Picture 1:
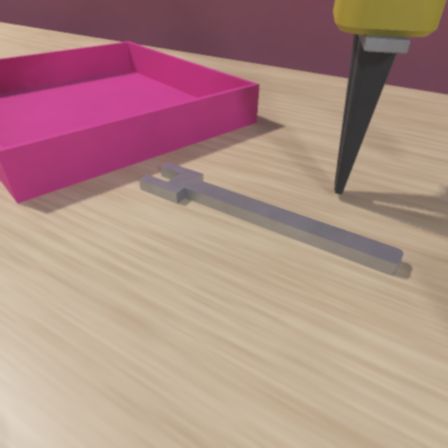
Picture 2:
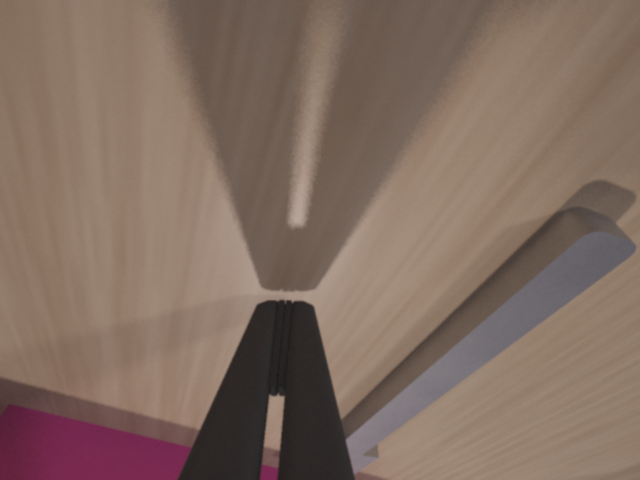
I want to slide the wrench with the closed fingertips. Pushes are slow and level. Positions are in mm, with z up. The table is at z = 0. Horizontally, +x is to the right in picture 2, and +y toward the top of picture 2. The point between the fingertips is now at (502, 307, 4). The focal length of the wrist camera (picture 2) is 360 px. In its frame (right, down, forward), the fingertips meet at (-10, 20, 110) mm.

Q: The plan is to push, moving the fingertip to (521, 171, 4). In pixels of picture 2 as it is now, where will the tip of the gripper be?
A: (335, 456)

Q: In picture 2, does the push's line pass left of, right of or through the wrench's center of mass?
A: Left of it

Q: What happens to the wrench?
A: It slides, and turns counterclockwise by about 15° (seen from above).

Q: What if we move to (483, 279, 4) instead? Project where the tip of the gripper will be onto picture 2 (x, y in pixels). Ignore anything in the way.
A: (237, 354)
